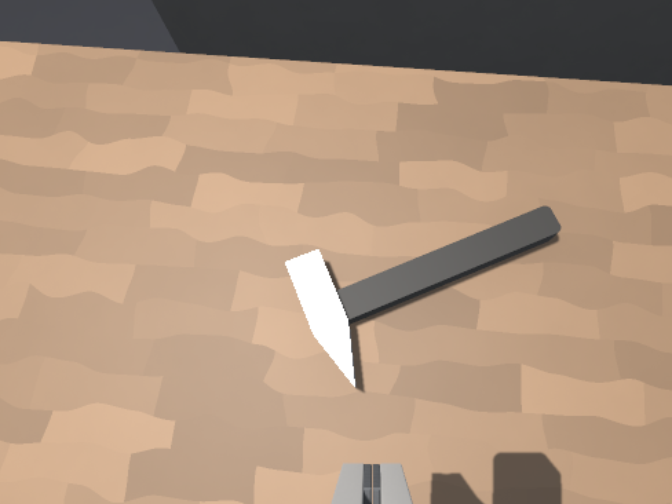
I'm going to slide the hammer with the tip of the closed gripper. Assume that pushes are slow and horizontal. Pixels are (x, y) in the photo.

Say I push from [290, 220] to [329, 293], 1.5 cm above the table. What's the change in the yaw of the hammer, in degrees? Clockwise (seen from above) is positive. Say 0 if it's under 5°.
0
